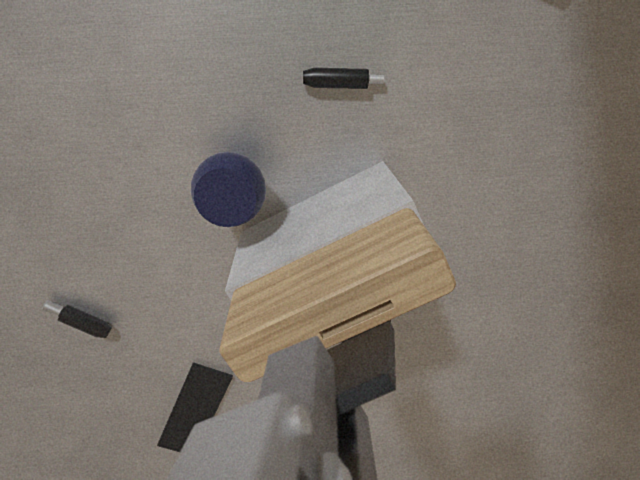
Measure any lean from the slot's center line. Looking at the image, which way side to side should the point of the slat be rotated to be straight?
Left

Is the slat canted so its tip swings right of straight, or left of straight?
Right

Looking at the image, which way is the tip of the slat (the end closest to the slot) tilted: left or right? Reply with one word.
right

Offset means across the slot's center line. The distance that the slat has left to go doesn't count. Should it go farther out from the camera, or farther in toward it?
Farther in toward the camera, 1.8 mm.

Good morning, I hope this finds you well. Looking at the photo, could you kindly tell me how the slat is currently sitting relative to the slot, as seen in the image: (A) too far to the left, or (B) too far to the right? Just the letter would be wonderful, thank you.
A

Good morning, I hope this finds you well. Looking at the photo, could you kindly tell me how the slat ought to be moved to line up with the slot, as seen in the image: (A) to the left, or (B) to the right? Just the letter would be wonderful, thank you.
B

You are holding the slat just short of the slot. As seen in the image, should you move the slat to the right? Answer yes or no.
Yes

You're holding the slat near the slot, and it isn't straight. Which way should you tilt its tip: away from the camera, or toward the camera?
toward

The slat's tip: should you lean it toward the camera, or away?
toward
